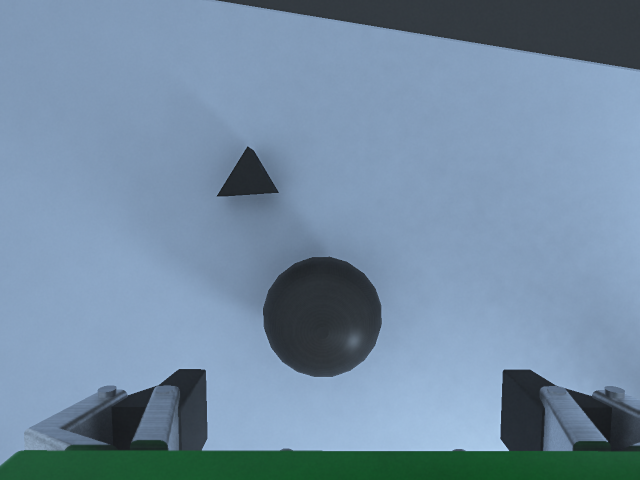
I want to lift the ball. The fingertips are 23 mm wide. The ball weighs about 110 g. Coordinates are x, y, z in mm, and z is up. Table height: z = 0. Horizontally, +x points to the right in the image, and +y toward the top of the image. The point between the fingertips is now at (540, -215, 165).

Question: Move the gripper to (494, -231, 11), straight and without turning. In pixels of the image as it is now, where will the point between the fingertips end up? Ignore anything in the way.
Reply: (266, 322)

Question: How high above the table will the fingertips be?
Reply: 11 mm

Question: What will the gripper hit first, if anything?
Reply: The ball

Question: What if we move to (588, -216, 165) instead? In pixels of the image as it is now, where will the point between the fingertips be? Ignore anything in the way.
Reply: (508, 406)

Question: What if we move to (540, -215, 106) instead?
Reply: (344, 344)

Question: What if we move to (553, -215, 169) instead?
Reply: (399, 409)
